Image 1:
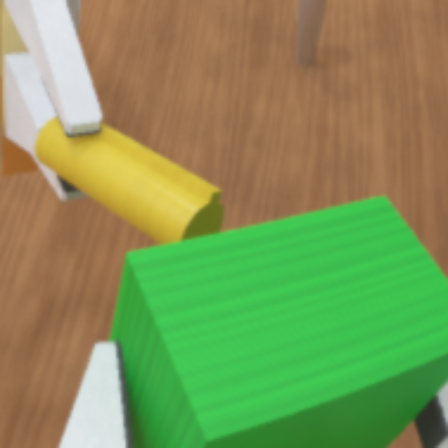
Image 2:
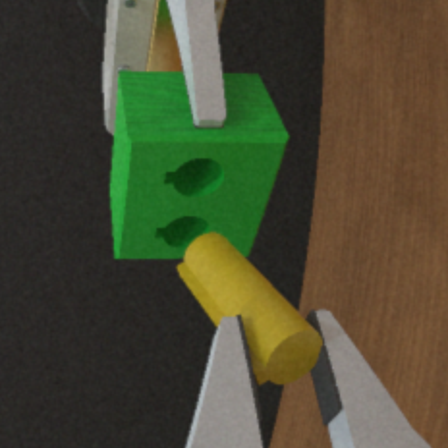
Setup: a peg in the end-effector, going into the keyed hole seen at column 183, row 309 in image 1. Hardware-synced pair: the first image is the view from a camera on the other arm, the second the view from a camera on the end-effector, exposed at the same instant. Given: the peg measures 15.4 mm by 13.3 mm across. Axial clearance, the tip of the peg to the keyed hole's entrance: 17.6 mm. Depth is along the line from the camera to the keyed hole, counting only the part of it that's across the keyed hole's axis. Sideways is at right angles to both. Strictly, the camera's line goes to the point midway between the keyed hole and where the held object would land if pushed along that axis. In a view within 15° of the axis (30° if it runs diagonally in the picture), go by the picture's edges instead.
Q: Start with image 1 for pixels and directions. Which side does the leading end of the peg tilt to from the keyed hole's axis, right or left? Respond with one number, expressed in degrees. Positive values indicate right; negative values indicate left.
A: 25.0

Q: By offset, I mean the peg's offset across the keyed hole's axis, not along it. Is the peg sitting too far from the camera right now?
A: Yes

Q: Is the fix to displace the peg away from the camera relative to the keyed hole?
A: No

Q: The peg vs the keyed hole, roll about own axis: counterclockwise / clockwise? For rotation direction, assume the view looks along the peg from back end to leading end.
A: counterclockwise

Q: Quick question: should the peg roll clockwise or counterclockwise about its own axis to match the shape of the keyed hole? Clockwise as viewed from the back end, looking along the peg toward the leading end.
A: clockwise
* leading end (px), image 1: (202, 231)
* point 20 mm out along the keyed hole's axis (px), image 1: (144, 227)
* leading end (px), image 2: (207, 255)
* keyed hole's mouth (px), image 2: (198, 178)
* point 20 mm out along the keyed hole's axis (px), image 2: (211, 232)
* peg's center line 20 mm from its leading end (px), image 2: (239, 293)
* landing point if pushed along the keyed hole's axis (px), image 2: (197, 208)
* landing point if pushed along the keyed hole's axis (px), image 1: (239, 300)

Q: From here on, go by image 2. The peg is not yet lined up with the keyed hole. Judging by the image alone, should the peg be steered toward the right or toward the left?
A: Toward the right
